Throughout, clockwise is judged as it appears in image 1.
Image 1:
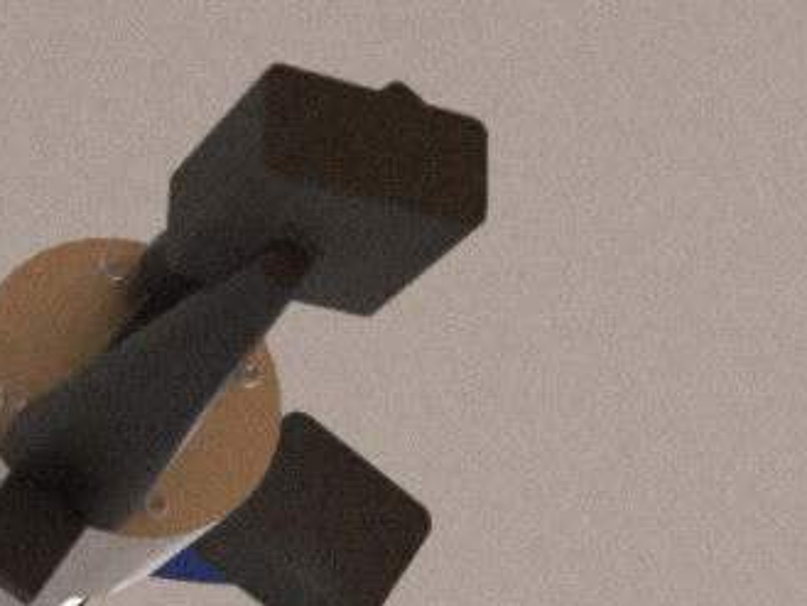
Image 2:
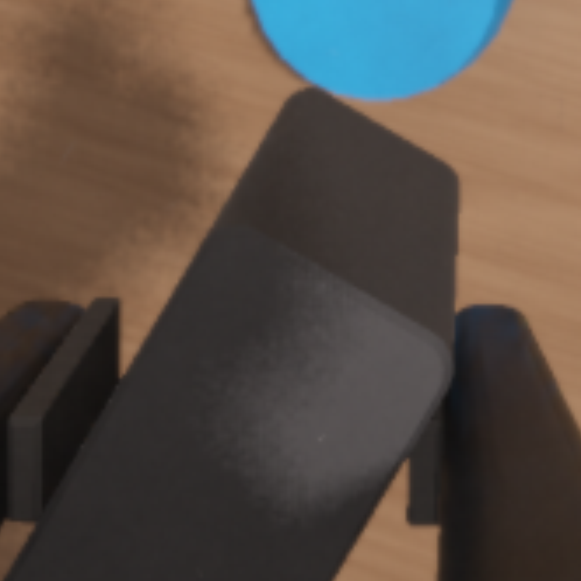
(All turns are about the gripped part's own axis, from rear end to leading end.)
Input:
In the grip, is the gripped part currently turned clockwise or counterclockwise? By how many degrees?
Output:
29.7° counterclockwise
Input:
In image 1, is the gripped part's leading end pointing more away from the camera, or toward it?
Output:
toward
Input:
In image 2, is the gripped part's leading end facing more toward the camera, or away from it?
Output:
away
